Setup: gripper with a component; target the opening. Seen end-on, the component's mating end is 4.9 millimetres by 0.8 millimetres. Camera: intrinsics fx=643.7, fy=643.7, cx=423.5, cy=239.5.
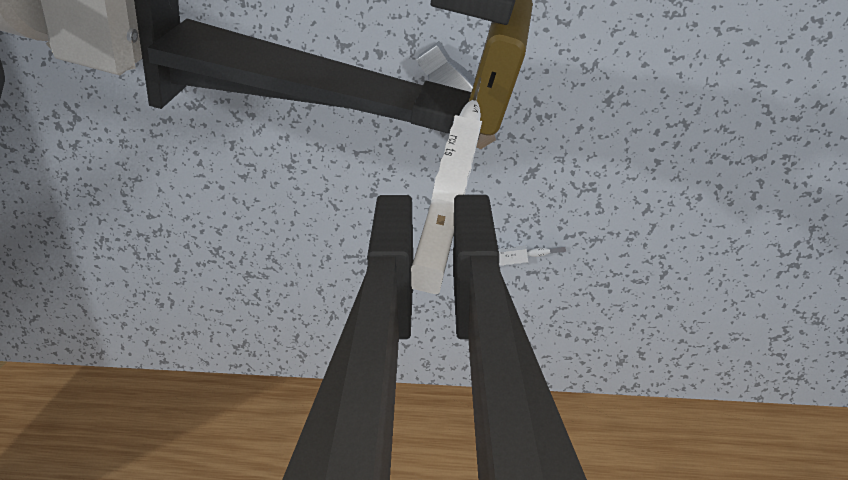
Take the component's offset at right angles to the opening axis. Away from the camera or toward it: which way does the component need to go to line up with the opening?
toward

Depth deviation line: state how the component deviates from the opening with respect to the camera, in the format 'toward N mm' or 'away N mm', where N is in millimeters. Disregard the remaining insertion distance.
away 1.2 mm

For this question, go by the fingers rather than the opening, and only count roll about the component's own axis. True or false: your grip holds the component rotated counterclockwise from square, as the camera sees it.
False

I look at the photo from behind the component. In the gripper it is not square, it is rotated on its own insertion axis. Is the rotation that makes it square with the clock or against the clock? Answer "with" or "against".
against

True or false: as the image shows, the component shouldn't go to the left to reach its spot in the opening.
True
